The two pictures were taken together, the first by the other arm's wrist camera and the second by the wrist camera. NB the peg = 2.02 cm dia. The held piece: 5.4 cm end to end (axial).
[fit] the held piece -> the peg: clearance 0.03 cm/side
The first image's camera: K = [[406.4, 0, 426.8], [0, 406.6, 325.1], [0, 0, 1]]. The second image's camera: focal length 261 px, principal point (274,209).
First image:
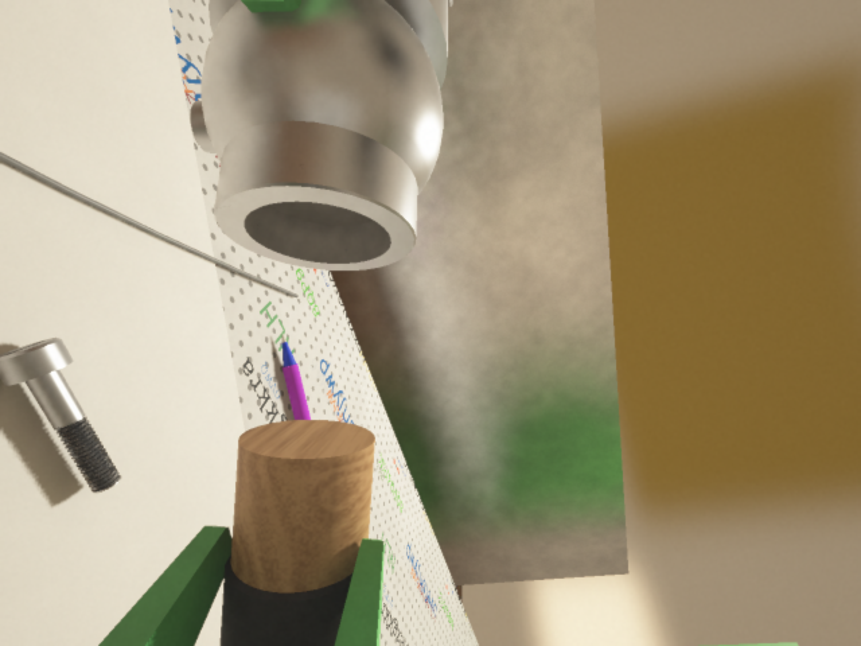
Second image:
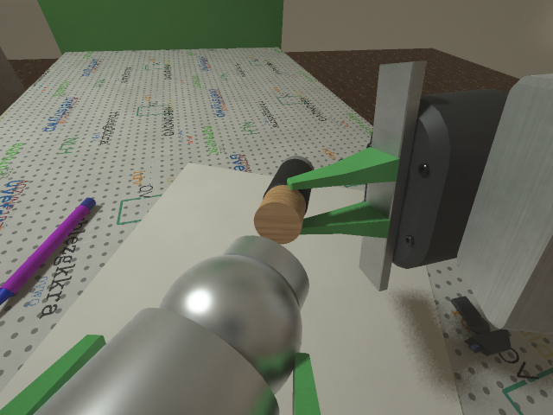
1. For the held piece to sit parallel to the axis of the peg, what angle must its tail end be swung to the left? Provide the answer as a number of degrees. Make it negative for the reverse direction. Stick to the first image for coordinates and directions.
1
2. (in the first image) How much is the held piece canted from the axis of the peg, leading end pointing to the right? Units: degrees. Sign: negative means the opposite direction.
-1
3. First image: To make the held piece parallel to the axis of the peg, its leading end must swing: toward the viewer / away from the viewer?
away
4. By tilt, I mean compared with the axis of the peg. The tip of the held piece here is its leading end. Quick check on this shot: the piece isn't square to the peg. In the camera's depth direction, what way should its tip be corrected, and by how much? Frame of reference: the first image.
Away from the camera, 14°
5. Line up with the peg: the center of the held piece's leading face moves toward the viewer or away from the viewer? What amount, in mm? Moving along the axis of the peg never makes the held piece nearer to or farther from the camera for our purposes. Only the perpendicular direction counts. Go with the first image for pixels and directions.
away, 2.3 mm
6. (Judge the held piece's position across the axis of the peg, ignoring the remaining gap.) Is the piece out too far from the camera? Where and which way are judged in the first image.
No
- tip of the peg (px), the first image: (309,436)
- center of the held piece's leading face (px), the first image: (320,237)
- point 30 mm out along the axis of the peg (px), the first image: (322,242)
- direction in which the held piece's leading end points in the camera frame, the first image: [-0.02, 0.98, -0.22]
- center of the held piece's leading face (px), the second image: (265,272)
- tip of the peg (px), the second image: (277,224)
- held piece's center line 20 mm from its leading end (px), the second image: (230,326)
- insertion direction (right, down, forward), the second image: [0.20, -0.46, 0.87]
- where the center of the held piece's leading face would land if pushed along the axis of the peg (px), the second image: (282,223)
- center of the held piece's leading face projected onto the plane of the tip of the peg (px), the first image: (307,440)
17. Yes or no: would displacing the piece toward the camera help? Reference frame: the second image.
No
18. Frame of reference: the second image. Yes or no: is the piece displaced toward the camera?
Yes
